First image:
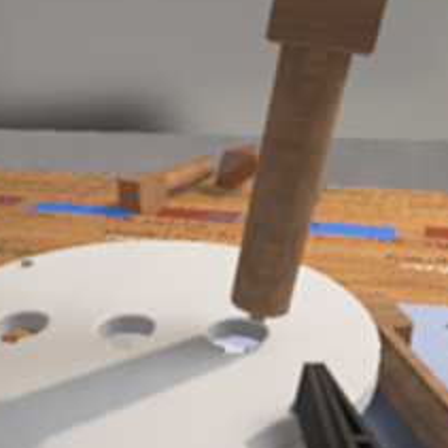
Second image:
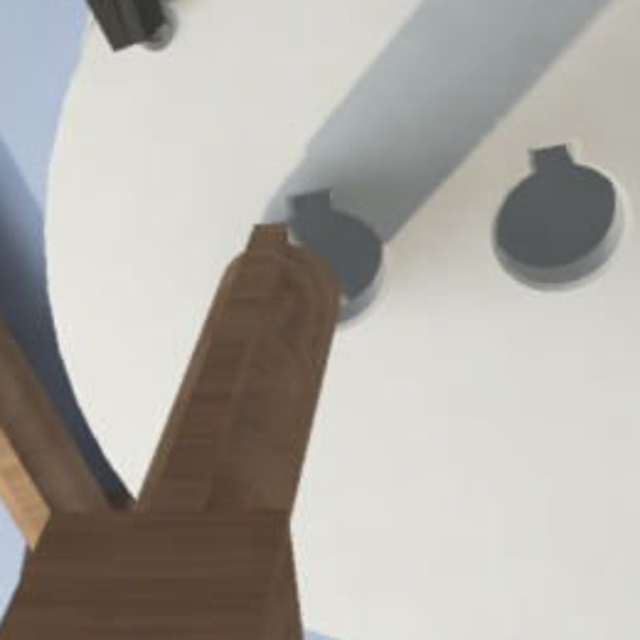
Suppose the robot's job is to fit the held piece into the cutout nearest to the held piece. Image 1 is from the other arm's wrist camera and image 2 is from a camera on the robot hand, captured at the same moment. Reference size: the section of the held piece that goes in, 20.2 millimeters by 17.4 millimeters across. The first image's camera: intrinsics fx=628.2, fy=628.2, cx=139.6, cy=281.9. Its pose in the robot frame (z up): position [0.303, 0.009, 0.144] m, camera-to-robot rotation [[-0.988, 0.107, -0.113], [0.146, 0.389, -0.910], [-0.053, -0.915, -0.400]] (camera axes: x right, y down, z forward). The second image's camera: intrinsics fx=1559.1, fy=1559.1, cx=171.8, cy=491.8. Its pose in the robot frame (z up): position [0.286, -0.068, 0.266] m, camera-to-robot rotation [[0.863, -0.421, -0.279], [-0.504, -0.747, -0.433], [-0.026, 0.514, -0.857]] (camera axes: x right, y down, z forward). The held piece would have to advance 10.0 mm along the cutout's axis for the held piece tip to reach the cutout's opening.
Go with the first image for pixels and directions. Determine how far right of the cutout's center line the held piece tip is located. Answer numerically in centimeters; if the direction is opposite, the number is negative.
0.67
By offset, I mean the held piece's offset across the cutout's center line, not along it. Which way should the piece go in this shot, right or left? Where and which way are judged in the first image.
It should go left.
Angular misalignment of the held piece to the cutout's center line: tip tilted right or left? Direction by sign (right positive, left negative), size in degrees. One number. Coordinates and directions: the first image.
-10
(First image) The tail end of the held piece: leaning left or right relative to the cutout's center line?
right
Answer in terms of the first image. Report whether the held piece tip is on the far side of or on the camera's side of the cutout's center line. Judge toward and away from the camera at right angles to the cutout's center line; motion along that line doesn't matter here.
camera's side
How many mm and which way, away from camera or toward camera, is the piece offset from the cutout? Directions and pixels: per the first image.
1.5 mm toward the camera.
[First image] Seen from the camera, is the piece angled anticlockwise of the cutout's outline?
No
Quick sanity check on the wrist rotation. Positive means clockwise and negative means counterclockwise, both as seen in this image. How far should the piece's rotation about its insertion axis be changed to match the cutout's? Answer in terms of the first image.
-4°
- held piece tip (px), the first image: (259, 303)
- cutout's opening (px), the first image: (235, 331)
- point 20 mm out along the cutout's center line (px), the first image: (236, 269)
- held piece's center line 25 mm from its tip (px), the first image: (277, 223)
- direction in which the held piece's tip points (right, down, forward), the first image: [-0.12, 0.90, 0.41]
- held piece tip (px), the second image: (279, 298)
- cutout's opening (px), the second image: (323, 271)
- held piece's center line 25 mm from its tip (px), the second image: (252, 385)
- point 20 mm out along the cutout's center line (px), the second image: (332, 329)
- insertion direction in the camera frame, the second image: [0.03, -0.51, 0.86]
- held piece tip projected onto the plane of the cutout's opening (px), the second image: (276, 271)
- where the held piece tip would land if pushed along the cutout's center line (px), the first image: (258, 334)
